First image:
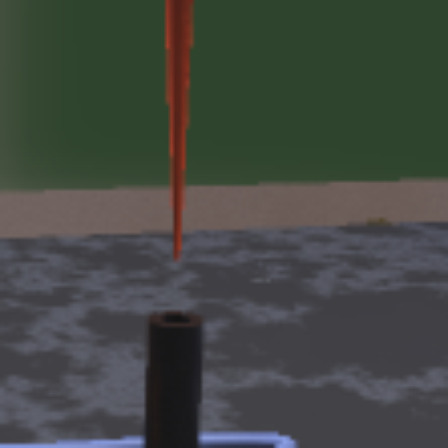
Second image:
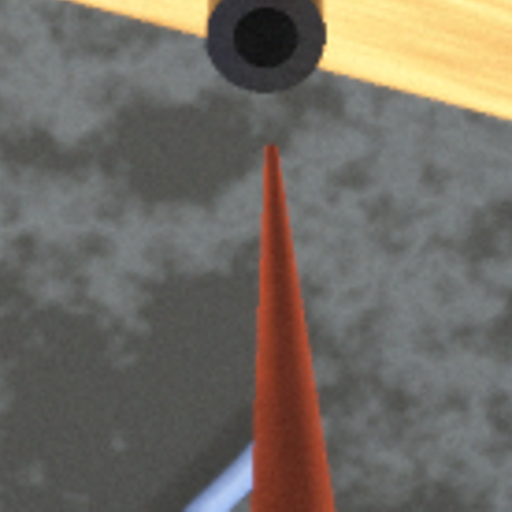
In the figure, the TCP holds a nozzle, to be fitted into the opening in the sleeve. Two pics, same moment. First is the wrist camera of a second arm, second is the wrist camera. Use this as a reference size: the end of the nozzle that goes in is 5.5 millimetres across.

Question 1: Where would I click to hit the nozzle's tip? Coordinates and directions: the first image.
(177, 260)
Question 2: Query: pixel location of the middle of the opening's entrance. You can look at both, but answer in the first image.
(176, 319)
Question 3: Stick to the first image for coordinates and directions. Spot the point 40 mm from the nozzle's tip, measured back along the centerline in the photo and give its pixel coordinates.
(178, 57)
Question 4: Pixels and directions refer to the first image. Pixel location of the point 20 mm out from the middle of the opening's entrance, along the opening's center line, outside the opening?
(180, 218)
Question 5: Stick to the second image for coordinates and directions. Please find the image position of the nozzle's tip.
(271, 150)
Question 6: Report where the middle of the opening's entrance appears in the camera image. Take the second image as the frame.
(265, 37)
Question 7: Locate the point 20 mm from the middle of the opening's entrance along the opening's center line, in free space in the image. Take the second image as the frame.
(264, 156)
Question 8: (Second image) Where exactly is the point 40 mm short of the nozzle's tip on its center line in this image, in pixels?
(288, 436)
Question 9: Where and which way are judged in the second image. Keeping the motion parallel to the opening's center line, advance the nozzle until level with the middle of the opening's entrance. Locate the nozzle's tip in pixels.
(271, 88)
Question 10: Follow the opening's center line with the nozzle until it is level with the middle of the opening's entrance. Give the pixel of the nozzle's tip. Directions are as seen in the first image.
(175, 311)
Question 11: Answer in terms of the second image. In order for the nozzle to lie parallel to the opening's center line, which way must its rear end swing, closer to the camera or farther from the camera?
Farther
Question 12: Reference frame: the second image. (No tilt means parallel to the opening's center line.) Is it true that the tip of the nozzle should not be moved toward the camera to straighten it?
No
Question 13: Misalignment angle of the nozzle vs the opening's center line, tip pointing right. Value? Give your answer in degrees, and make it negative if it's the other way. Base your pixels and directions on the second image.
-2
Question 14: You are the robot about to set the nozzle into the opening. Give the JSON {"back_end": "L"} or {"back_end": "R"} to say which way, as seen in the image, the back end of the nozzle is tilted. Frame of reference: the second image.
{"back_end": "R"}
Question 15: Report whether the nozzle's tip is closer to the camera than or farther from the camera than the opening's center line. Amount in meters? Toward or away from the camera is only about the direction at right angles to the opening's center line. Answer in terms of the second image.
Farther, 0.005 m
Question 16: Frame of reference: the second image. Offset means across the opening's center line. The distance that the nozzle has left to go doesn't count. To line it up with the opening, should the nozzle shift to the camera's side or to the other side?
the camera's side
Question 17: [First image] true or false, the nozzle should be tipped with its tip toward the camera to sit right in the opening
true
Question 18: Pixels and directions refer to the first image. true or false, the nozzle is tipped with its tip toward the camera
false
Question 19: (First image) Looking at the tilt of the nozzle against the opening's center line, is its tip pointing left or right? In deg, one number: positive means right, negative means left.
2
